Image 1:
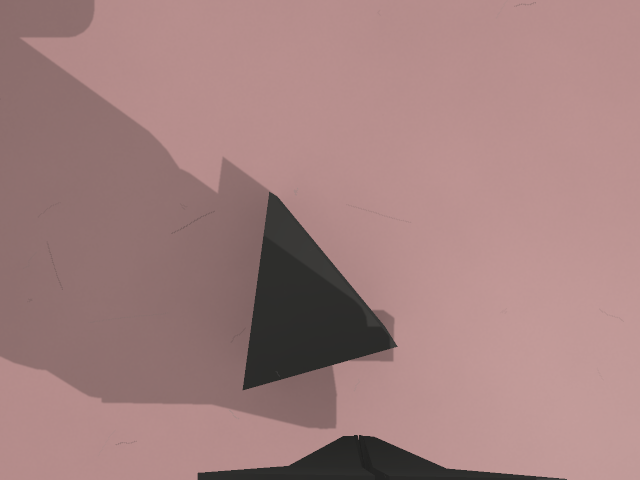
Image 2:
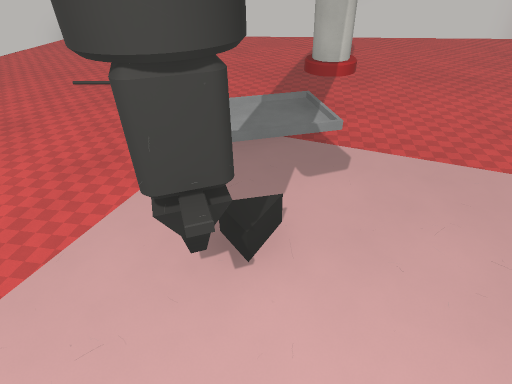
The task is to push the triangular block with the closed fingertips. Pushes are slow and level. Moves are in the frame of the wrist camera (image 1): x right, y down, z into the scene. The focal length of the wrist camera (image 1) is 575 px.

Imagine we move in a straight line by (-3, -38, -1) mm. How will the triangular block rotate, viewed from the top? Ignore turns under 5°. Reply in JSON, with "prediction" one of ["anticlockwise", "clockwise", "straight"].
{"prediction": "anticlockwise"}
